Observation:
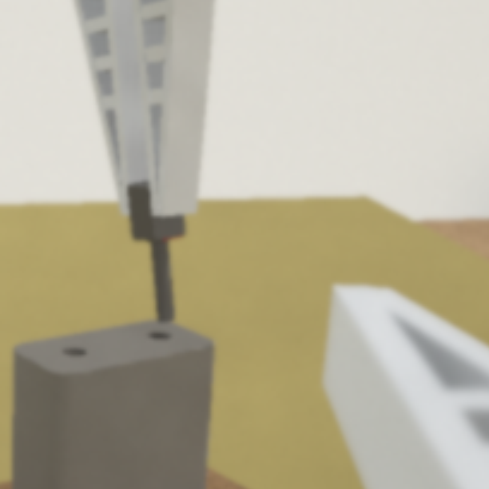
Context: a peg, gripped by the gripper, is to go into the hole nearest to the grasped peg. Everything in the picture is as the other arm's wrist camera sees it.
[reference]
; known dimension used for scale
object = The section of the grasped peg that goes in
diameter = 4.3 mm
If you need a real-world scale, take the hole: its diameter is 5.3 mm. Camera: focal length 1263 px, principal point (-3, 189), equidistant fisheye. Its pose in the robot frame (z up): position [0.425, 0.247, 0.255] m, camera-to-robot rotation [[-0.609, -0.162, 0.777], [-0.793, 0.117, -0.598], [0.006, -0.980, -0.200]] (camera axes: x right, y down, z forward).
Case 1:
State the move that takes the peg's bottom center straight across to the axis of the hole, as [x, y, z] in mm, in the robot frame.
[1.5, 0.4, 0.0]
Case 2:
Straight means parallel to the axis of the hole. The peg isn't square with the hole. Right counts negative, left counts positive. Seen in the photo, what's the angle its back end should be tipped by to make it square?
-7°
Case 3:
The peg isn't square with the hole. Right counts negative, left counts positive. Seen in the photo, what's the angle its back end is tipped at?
7°
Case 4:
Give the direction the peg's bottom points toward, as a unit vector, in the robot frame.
[-0.16, -0.02, -0.99]
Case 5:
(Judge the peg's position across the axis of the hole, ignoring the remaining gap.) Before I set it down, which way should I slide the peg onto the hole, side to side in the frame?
Left
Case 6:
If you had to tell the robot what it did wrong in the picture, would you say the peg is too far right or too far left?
I'd say it's too far right.
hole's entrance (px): (159, 335)
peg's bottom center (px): (166, 320)
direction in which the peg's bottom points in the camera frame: [0.11, 0.99, 0.09]
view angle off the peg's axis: 78°
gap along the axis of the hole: 4.0 mm
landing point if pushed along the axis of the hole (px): (165, 336)
